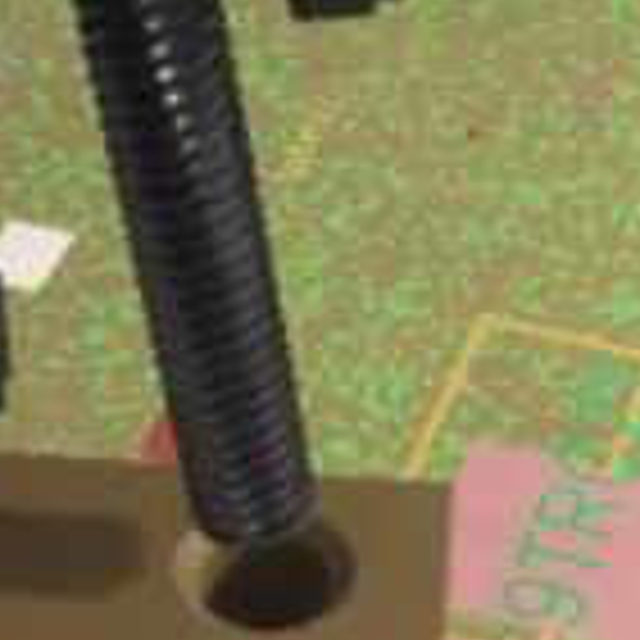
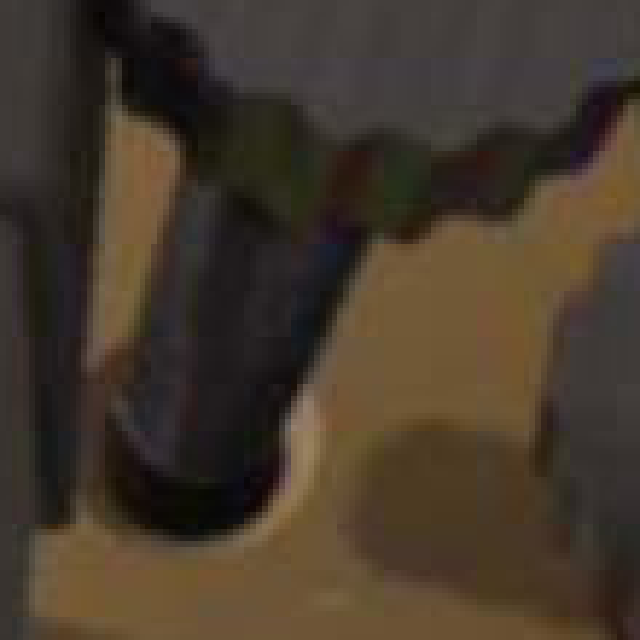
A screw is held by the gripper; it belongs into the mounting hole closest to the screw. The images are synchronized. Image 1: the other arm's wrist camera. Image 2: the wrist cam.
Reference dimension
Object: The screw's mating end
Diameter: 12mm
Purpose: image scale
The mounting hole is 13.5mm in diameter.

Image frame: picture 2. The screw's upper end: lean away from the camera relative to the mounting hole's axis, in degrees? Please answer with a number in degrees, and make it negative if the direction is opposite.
-6
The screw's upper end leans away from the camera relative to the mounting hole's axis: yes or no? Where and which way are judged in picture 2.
no
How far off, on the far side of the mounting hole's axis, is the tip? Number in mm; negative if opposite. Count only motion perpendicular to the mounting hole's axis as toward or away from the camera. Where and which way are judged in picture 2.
0
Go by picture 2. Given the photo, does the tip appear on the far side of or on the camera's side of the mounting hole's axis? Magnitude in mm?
0 mm
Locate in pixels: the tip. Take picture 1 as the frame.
(256, 512)
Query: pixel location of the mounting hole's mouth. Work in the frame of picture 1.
(265, 567)
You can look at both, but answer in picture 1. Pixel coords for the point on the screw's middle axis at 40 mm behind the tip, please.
(175, 132)
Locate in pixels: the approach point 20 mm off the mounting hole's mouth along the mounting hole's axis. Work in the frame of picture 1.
(266, 405)
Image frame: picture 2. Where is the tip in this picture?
(202, 398)
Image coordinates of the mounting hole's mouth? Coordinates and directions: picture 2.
(193, 435)
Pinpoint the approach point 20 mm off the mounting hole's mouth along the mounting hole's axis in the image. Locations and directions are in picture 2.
(185, 304)
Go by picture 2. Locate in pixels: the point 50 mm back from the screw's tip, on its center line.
(322, 80)
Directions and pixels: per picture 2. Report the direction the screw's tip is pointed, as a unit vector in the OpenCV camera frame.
[-0.15, 0.57, 0.81]
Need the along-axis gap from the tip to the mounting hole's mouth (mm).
7 mm
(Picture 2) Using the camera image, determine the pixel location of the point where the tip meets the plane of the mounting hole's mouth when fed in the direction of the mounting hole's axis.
(205, 441)
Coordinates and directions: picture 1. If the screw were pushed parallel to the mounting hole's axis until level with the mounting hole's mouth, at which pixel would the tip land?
(255, 565)
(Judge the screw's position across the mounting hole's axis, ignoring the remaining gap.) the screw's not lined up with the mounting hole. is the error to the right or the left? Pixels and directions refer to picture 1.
to the left
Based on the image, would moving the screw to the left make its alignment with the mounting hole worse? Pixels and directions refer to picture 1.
Yes
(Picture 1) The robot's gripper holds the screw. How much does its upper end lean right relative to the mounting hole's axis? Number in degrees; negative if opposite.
-10
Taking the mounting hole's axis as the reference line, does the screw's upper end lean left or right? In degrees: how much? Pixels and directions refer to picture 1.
left, 10 deg
